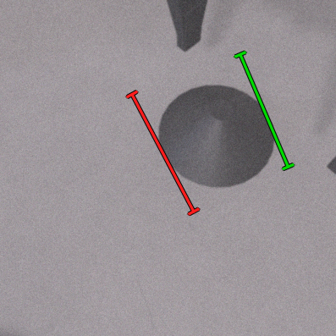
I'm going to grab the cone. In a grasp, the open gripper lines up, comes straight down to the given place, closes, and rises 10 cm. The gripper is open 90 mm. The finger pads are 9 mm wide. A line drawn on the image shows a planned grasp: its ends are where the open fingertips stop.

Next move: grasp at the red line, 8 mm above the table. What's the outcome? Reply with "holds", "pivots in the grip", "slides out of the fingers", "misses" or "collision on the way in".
misses
